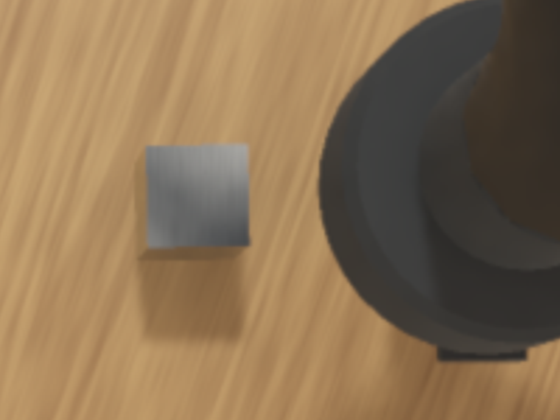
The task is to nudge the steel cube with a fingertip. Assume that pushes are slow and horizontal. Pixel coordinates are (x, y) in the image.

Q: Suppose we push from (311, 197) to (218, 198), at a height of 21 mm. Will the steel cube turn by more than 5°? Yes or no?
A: No
